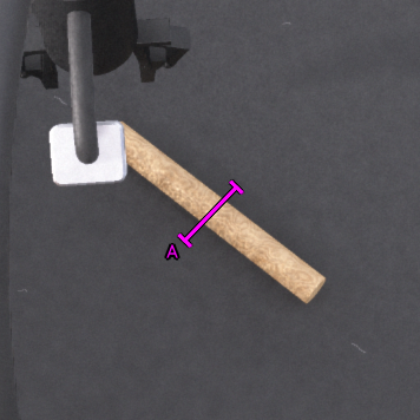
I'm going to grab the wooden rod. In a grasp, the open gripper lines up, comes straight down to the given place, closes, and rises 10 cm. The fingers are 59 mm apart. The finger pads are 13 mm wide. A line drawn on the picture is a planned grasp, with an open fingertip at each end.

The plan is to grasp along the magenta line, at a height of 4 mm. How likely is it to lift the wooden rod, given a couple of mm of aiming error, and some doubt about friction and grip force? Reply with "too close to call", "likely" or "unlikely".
likely
